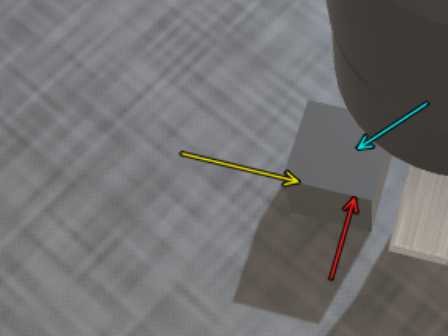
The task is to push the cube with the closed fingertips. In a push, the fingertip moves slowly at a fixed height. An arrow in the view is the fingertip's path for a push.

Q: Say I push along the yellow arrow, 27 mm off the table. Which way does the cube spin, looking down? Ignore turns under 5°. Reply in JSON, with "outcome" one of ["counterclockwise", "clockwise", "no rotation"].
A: {"outcome": "counterclockwise"}

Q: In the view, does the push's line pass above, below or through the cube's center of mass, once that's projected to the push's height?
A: Below it

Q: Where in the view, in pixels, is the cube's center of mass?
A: (340, 167)

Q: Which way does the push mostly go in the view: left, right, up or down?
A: right

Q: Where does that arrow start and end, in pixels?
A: From (181, 153) to (297, 181)
